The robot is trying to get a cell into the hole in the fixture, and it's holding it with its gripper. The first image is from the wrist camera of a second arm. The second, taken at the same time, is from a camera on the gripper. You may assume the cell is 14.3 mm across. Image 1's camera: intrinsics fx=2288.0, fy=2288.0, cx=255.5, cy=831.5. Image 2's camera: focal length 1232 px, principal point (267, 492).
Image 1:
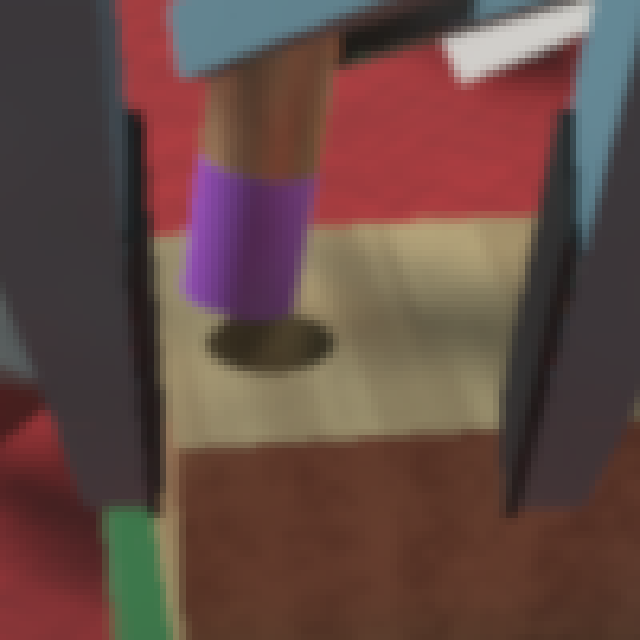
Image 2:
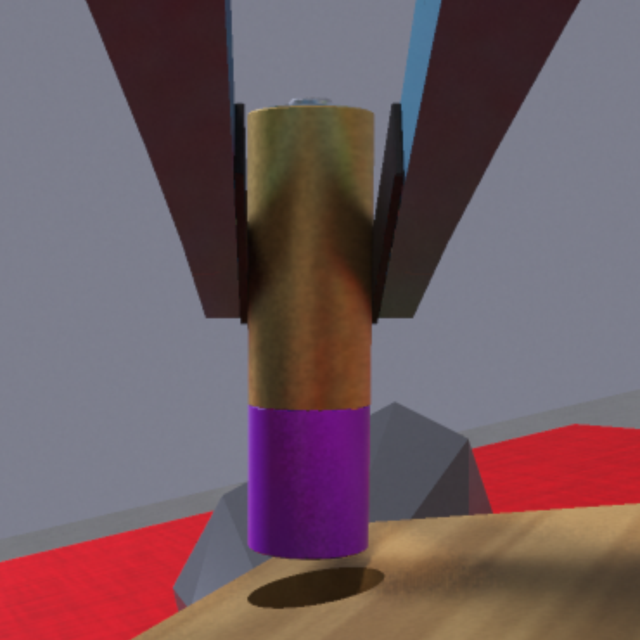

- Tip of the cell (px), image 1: (239, 298)
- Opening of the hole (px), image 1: (270, 342)
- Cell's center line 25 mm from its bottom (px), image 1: (269, 95)
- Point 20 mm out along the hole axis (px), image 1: (270, 186)
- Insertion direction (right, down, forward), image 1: [0.00, 0.77, 0.64]
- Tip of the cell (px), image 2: (308, 548)
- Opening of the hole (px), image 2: (315, 586)
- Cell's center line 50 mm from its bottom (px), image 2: (310, 112)
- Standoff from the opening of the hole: 3 mm
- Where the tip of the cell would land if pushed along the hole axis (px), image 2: (313, 573)
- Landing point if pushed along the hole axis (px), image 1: (239, 322)

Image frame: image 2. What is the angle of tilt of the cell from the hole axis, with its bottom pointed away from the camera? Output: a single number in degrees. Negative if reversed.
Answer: 0

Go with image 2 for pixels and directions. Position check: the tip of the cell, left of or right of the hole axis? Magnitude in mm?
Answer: 0 mm

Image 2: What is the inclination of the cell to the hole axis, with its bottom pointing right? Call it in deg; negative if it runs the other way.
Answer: -10

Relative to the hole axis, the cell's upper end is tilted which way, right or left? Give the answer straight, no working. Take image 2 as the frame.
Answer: Right

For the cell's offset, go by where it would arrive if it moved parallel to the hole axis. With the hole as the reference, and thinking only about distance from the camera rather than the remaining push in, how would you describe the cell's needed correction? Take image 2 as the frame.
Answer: Closer to the camera
